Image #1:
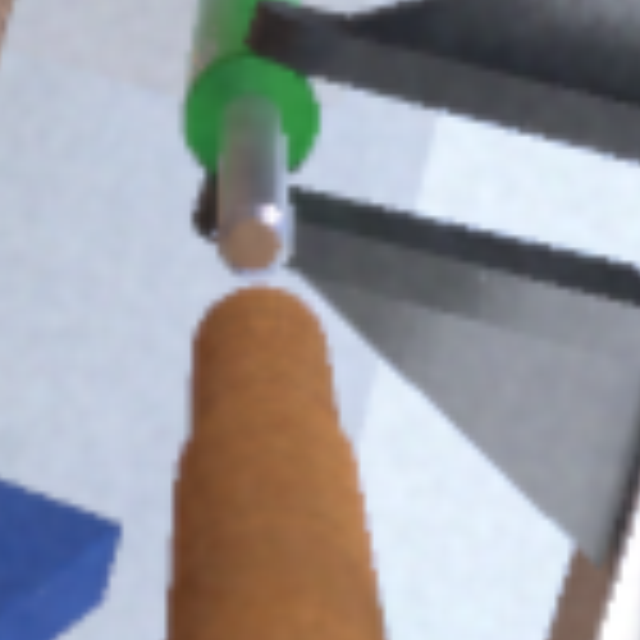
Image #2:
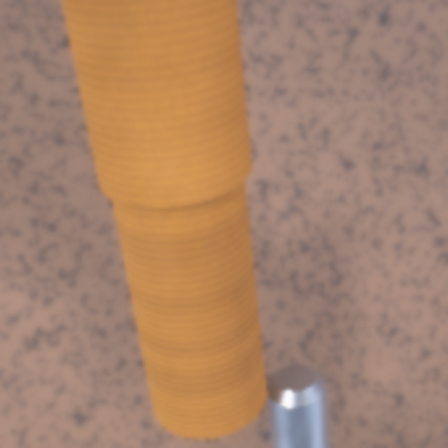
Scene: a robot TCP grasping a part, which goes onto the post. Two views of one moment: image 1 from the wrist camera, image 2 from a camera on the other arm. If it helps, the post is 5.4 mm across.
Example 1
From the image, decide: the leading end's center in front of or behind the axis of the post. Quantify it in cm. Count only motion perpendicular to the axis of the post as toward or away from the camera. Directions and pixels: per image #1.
0.74 cm behind
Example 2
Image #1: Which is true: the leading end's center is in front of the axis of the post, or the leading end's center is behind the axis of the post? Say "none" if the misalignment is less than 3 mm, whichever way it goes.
behind
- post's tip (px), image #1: (254, 244)
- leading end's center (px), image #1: (259, 351)
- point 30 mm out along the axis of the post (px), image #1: (258, 419)
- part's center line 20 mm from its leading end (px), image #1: (266, 475)
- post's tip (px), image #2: (294, 377)
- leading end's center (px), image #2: (210, 399)
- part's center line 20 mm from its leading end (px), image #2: (178, 185)
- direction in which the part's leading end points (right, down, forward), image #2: [0.06, 0.88, 0.48]
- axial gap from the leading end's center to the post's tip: 0.02 cm
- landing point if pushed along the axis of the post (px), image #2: (210, 401)
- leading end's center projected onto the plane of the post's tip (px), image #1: (259, 350)
